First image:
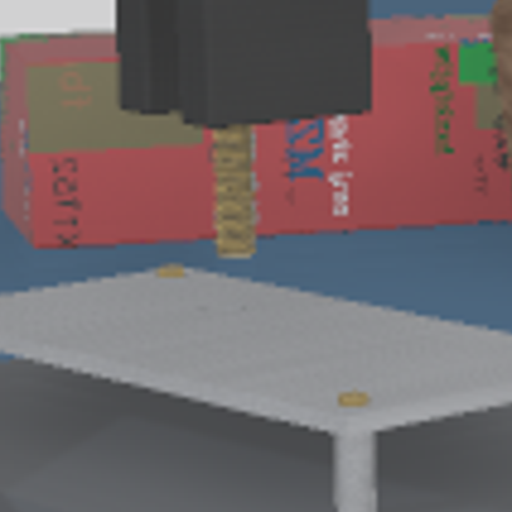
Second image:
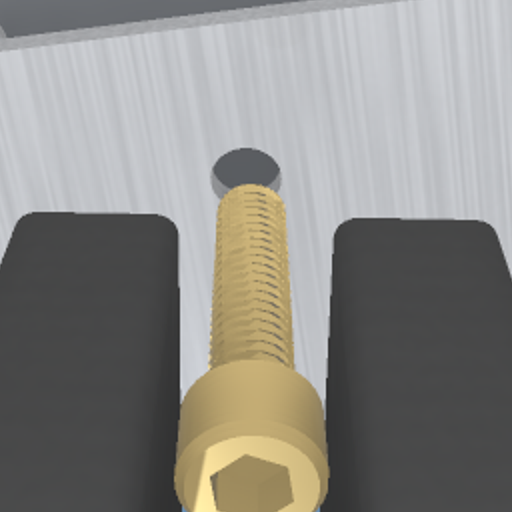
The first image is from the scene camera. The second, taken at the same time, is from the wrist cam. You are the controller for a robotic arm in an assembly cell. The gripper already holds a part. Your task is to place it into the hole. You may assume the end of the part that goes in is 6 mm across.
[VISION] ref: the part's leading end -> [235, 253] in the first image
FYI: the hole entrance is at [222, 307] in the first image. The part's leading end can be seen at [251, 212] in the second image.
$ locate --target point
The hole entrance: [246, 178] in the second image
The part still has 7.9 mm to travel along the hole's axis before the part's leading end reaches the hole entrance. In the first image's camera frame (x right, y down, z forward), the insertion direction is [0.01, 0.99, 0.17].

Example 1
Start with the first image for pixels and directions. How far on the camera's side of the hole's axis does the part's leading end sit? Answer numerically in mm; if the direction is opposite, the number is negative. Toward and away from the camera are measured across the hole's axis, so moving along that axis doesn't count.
-0.6
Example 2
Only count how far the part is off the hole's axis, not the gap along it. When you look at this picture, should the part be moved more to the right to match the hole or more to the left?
left
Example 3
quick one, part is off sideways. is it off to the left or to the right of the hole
to the right
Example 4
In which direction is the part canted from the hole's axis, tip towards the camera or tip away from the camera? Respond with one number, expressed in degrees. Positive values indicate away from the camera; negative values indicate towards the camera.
0
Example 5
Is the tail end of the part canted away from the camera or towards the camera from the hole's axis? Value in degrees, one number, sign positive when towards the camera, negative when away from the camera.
0
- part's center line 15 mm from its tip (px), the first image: [233, 152]
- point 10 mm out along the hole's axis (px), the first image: [220, 240]
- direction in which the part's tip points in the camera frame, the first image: [0.00, 0.98, 0.18]
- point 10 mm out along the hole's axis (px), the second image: [244, 250]
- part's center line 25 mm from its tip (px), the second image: [251, 469]
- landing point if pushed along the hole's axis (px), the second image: [252, 158]
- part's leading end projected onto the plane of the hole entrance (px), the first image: [237, 306]
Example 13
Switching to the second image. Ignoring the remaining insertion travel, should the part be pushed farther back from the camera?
Yes.
